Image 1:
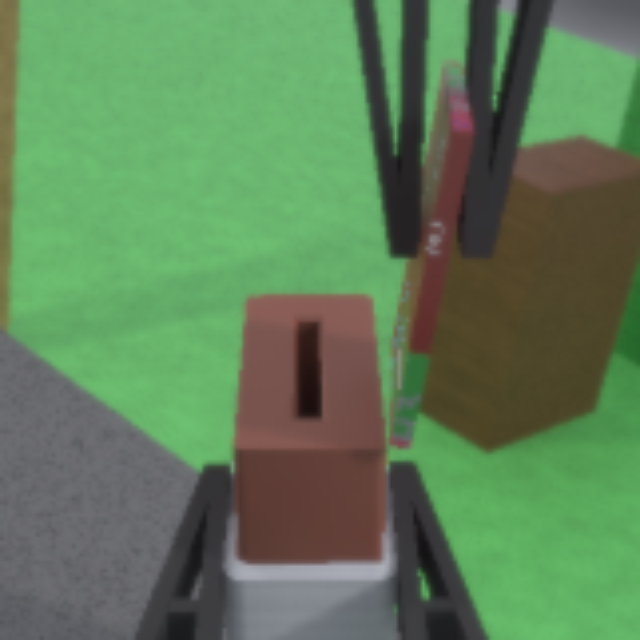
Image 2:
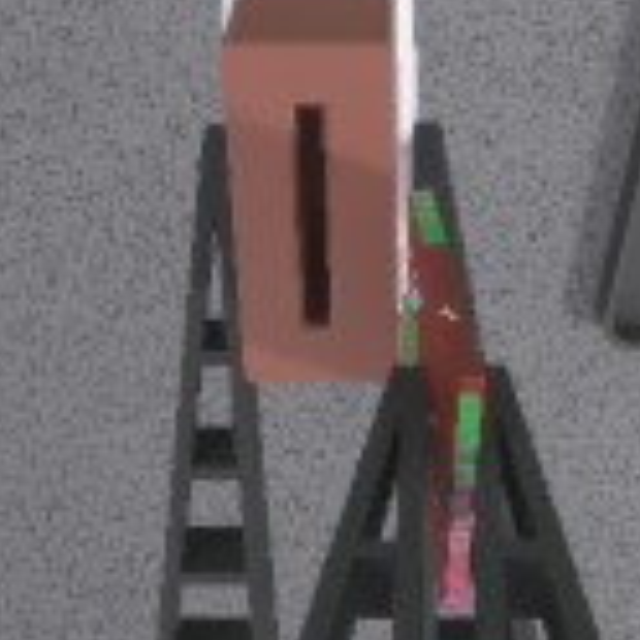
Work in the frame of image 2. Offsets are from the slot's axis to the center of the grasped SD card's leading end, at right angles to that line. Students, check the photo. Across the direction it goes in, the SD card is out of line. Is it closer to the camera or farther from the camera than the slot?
Farther
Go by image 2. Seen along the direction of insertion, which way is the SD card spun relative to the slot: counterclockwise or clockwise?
It's spun clockwise.
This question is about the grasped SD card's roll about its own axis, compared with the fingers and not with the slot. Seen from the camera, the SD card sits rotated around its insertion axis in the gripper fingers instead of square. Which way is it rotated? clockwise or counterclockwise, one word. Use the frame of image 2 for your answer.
clockwise
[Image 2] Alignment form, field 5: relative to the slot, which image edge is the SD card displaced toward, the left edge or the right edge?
Right edge
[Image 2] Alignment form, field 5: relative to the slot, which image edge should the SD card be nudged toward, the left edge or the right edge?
Left edge
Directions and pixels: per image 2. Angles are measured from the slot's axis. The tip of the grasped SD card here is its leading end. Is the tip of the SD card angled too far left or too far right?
Too far left
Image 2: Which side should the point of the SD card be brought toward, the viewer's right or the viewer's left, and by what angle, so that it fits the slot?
The viewer's right, 8°
